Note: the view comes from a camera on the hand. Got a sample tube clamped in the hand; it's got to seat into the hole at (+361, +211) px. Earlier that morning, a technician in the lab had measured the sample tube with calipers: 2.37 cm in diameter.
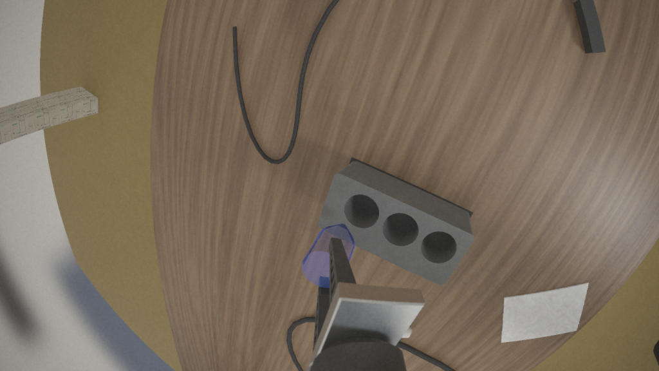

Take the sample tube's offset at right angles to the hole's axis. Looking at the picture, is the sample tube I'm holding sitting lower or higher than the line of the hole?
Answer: lower
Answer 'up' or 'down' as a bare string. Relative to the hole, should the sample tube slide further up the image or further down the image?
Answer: up
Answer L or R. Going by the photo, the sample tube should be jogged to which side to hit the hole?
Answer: R
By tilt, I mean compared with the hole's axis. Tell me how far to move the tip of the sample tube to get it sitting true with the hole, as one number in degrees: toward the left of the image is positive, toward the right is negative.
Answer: -8°
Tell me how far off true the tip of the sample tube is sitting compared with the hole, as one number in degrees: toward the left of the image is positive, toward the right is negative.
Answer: 8°
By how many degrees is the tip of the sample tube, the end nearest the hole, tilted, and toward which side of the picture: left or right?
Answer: 8° to the left
